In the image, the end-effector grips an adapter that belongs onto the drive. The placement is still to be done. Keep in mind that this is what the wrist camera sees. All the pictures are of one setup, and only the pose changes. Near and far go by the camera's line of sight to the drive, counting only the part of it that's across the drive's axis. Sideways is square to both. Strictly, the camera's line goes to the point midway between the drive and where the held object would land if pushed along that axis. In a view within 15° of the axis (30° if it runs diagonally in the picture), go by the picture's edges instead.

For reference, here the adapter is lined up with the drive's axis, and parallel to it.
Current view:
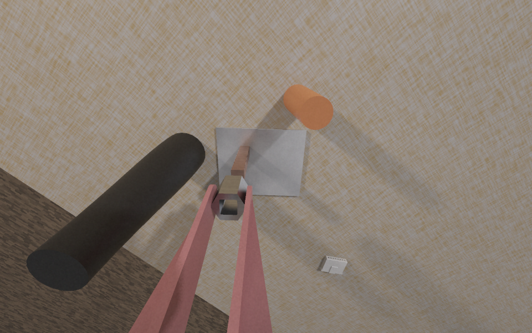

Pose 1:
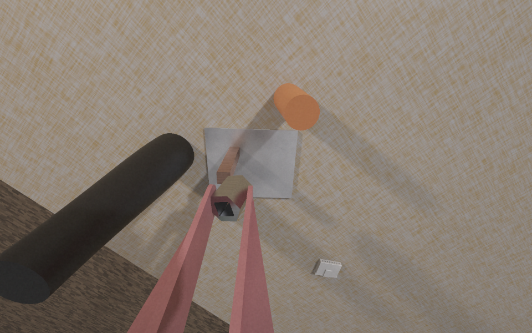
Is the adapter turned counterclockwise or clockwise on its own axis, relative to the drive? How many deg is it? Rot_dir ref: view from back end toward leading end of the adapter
15° counterclockwise

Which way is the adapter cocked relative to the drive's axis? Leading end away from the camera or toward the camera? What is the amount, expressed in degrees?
11° toward

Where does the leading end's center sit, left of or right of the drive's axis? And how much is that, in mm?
11.7 mm right

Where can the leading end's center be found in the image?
(239, 186)

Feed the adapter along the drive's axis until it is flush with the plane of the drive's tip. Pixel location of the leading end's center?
(241, 178)

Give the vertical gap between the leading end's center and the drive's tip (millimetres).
11.4

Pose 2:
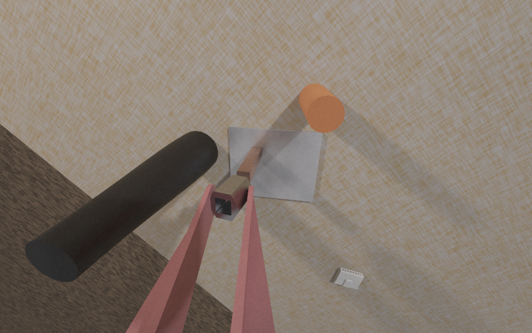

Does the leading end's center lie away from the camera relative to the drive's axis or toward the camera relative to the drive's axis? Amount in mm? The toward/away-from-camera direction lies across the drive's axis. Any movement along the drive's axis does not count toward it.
0.7 mm away

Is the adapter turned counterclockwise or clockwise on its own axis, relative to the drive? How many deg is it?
0°

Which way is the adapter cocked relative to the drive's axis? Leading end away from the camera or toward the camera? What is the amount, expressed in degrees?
5° toward

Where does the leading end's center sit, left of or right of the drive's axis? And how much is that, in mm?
1.2 mm right

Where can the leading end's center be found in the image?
(240, 187)

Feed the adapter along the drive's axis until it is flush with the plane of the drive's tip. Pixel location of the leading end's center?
(244, 179)

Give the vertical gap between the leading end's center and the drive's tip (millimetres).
12.2

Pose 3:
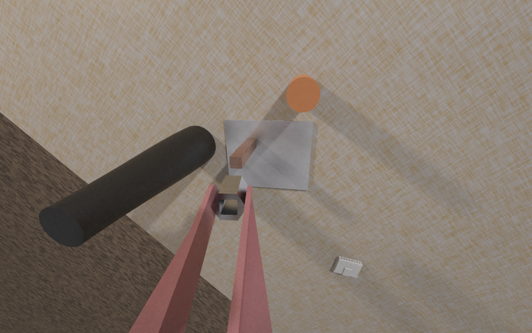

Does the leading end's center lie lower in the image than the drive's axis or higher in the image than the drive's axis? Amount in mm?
7.3 mm lower

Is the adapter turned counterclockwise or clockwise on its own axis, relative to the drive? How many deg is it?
2° clockwise

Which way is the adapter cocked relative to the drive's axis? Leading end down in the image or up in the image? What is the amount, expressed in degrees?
1° up

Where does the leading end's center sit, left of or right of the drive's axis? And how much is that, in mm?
6.0 mm right

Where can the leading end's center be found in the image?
(234, 187)

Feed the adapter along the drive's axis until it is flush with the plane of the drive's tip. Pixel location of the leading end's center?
(243, 172)

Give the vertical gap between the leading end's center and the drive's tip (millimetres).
24.9

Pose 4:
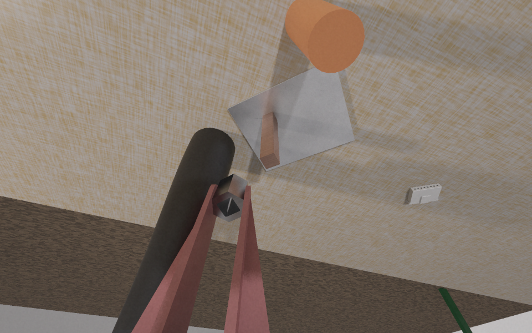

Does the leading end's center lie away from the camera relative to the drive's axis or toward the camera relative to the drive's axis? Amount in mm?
22.1 mm away

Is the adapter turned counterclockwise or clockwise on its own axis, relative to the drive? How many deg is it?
2° counterclockwise

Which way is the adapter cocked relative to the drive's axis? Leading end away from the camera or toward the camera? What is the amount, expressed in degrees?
16° away

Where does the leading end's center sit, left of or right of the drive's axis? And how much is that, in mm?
20.5 mm left

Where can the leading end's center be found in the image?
(234, 187)

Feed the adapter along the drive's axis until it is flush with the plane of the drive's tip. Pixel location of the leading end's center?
(234, 184)

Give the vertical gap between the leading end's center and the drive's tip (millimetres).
3.1

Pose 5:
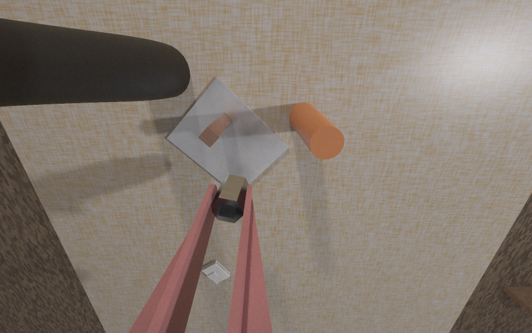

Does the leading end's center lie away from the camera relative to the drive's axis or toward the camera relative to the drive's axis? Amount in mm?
18.9 mm away

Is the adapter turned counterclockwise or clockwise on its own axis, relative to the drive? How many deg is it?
36° counterclockwise

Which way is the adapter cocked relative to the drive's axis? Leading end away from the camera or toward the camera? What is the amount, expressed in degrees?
11° toward

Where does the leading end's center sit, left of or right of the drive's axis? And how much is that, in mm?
29.2 mm right

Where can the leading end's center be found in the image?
(236, 186)

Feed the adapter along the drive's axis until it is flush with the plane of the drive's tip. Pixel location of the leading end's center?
(237, 181)

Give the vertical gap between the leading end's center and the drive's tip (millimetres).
7.0
